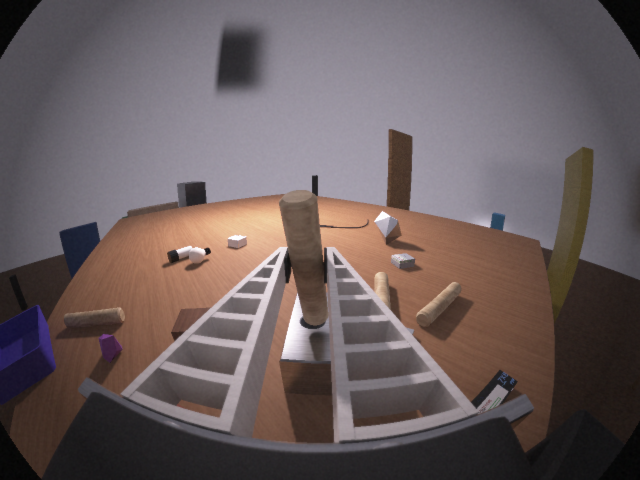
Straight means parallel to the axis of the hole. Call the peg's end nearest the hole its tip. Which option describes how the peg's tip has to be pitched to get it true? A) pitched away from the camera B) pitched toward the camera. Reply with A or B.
B

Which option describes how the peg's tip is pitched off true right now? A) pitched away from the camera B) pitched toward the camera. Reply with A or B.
A

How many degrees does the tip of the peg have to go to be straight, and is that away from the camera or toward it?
18°, toward the camera

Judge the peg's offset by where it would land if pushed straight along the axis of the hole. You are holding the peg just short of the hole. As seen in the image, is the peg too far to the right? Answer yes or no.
Yes

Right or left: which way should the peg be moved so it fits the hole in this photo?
left

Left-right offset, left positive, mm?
-2.4 mm

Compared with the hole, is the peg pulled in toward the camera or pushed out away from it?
Pulled in

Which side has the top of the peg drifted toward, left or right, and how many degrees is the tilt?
Left, 5°
